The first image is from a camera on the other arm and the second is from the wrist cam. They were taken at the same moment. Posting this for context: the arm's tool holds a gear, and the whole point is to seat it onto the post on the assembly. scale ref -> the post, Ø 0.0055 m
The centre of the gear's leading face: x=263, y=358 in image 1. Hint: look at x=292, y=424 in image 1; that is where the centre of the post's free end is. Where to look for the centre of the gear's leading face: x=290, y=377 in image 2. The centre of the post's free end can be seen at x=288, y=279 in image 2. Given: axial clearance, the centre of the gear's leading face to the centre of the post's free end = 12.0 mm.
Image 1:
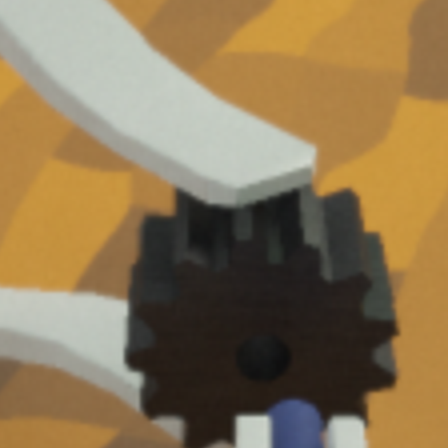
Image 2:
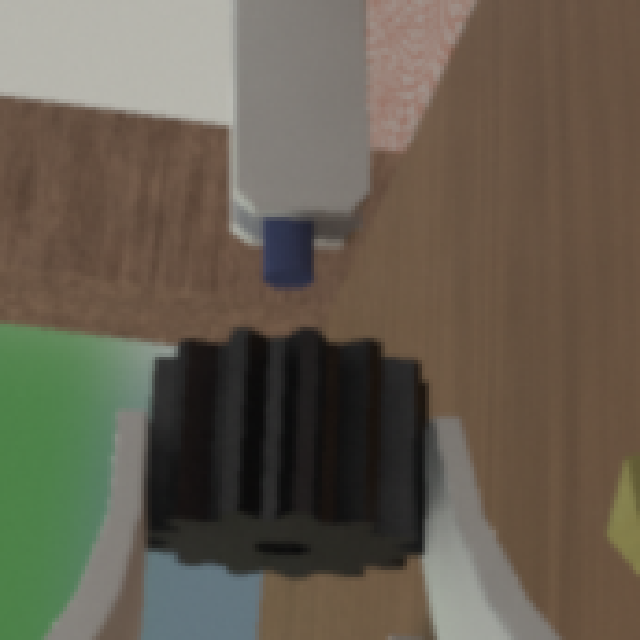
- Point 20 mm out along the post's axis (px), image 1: x=285, y=321
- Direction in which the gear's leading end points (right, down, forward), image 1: [-0.02, 0.61, -0.79]
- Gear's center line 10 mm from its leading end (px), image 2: x=286, y=470
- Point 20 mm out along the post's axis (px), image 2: x=289, y=458
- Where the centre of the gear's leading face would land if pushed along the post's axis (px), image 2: x=290, y=270
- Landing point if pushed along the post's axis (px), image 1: x=266, y=423
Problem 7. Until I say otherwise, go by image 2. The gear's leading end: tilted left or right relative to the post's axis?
Right
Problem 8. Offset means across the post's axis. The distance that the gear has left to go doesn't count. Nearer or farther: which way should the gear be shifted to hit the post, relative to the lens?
Farther
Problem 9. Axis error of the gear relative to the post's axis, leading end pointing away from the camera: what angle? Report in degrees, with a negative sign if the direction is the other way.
+0.7
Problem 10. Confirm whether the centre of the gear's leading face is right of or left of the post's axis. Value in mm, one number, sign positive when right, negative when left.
+0.1
